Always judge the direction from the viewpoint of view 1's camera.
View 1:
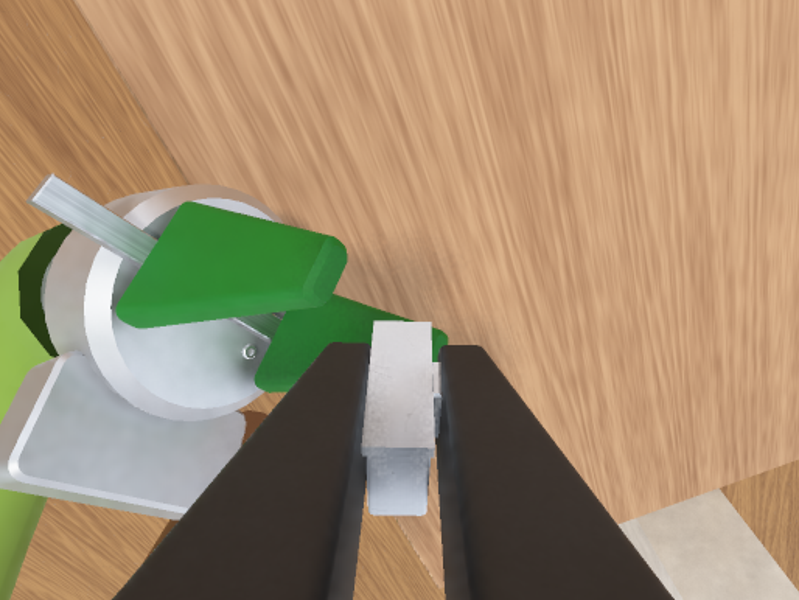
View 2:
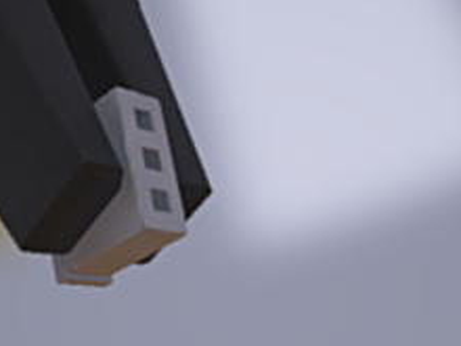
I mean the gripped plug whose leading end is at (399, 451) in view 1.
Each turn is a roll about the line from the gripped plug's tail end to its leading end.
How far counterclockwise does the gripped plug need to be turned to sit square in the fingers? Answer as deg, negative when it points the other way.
0
